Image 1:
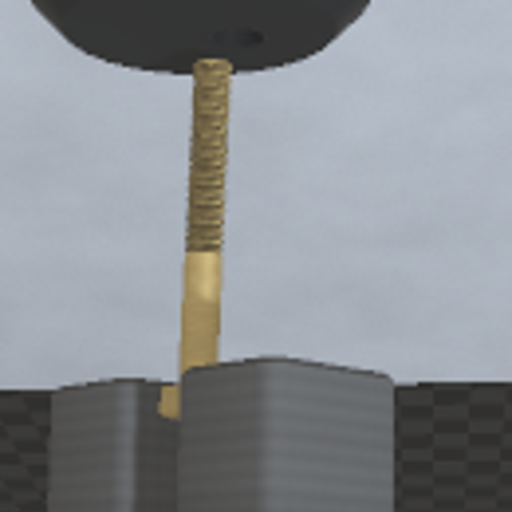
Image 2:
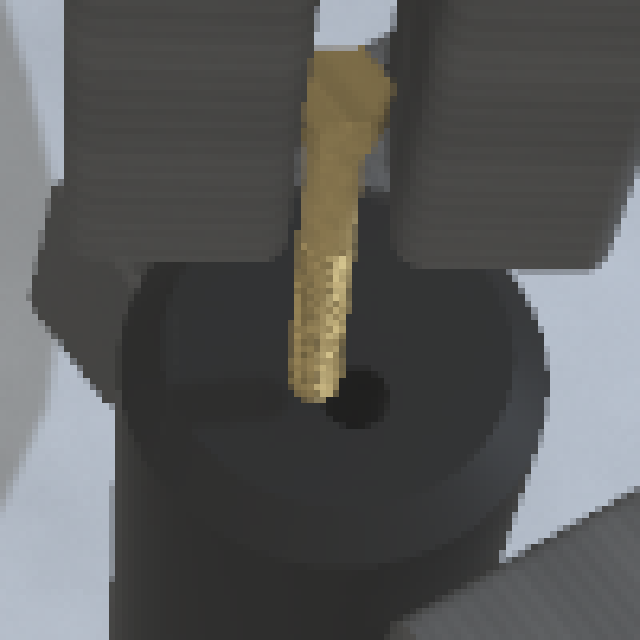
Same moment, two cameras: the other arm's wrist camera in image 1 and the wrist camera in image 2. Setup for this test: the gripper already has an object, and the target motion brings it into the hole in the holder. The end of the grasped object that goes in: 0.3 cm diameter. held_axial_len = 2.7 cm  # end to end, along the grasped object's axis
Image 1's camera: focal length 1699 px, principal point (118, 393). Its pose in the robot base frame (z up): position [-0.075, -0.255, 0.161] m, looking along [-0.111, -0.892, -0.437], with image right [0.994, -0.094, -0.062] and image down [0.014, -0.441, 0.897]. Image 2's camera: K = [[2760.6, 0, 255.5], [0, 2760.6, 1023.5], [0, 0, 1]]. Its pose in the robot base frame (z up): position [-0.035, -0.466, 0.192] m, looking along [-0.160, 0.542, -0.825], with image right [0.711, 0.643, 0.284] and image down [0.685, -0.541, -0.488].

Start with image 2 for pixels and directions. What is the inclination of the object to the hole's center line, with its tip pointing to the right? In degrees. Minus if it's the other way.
2

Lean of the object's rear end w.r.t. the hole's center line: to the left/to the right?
Left

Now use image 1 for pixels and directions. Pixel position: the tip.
(213, 64)

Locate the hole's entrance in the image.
(238, 38)

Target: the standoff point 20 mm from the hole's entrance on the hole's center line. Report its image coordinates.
(232, 301)

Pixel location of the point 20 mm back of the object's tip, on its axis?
(200, 325)

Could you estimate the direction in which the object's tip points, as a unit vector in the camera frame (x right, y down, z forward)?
[0.05, -0.99, 0.10]

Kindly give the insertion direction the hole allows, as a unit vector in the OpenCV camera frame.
[0.03, -0.99, 0.13]

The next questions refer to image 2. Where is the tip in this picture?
(314, 379)

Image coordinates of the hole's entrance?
(355, 397)

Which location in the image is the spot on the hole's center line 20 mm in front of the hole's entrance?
(395, 195)

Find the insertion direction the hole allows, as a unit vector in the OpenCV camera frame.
[-0.07, 0.29, 0.95]

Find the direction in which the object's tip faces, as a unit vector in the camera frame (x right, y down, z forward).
[-0.03, 0.29, 0.96]

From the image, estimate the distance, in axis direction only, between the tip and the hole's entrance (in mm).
1.5 mm

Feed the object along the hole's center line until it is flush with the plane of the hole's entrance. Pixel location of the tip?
(311, 392)

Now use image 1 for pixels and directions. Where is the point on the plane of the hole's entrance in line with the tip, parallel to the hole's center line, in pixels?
(213, 45)
